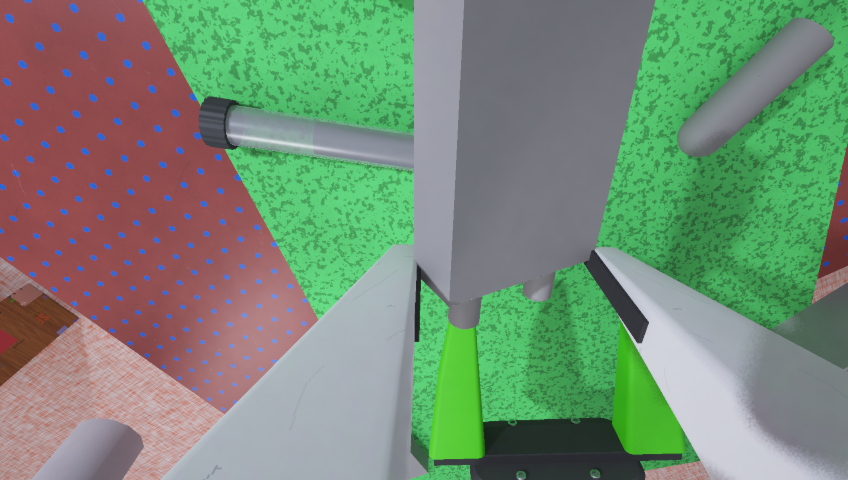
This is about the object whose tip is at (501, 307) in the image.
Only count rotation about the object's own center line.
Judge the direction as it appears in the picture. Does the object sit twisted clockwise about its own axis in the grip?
no
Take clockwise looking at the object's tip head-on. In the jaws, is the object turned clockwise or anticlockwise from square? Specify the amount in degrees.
clockwise, 29°
